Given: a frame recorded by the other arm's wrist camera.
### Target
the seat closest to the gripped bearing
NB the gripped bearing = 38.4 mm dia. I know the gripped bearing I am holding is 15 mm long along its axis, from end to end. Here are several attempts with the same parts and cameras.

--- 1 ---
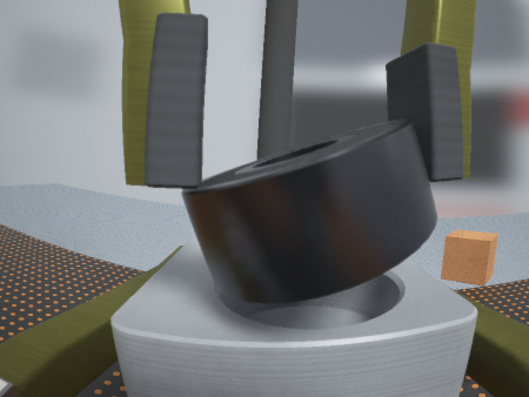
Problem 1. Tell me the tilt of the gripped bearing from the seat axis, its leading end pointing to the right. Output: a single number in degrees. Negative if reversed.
17
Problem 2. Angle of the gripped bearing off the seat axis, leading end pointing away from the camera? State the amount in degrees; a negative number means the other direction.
6
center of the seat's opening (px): [309, 283]
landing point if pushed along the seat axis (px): [321, 313]
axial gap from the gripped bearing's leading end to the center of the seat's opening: 14.1 mm

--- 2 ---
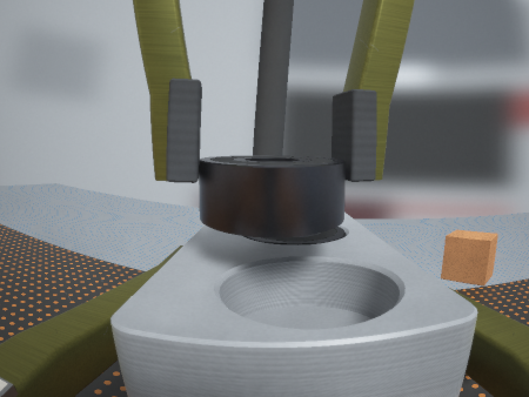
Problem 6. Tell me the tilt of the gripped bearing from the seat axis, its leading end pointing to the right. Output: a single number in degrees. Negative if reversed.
0
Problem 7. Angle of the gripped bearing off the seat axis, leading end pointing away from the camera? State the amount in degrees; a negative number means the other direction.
3
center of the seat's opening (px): [309, 283]
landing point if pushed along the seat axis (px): [272, 258]
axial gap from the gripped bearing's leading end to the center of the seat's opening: 12.1 mm

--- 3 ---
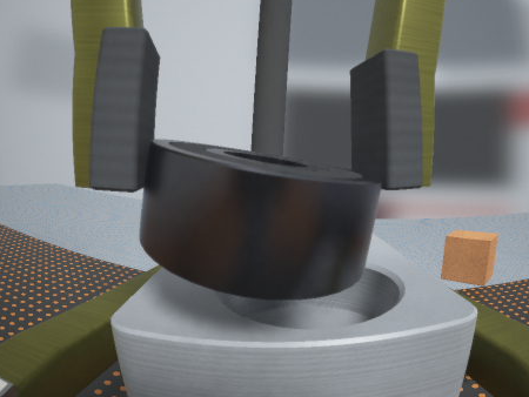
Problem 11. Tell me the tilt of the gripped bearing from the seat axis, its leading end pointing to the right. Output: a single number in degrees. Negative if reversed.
-9
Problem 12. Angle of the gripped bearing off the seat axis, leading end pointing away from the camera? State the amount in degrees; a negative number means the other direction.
3
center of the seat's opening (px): [309, 283]
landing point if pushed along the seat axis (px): [254, 310]
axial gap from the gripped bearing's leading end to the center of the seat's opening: 12.6 mm
